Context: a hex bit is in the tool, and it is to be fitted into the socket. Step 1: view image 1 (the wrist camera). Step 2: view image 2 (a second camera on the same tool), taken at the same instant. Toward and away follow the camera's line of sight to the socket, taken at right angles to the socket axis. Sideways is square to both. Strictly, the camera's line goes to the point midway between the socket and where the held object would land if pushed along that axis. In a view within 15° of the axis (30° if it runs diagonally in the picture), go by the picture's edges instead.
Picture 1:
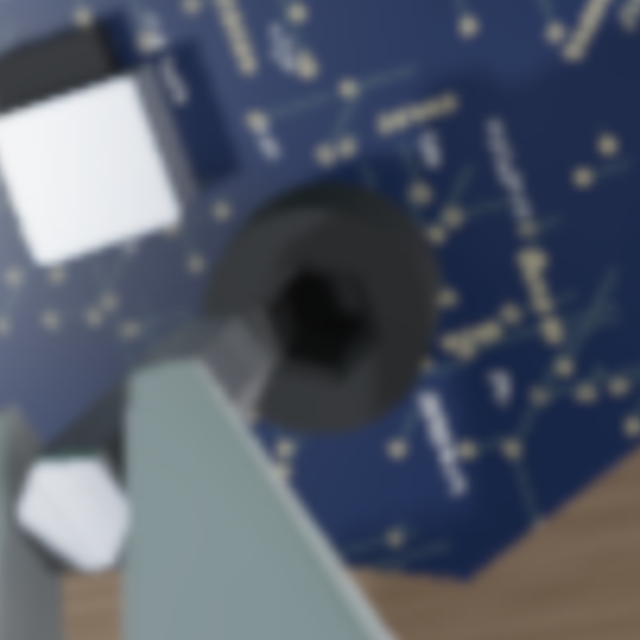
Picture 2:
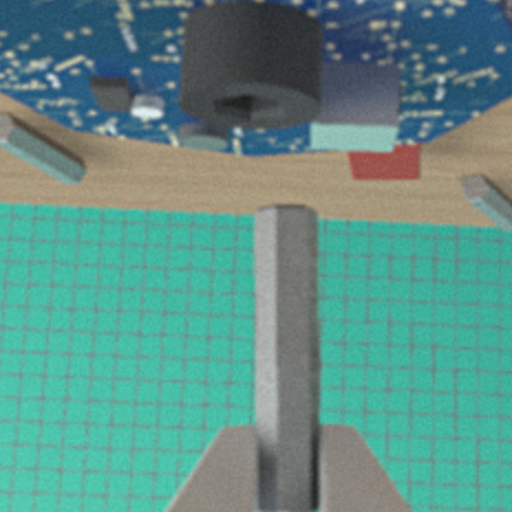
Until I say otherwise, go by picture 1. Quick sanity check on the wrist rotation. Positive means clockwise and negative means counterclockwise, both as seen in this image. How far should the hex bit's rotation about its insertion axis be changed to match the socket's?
20°
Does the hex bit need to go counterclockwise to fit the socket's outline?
No
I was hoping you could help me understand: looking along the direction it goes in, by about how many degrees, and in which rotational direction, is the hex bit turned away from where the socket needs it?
20° counterclockwise
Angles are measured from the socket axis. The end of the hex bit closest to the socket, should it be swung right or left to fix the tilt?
It should be swung left.
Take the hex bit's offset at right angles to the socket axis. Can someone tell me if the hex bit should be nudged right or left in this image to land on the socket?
It should be nudged right.
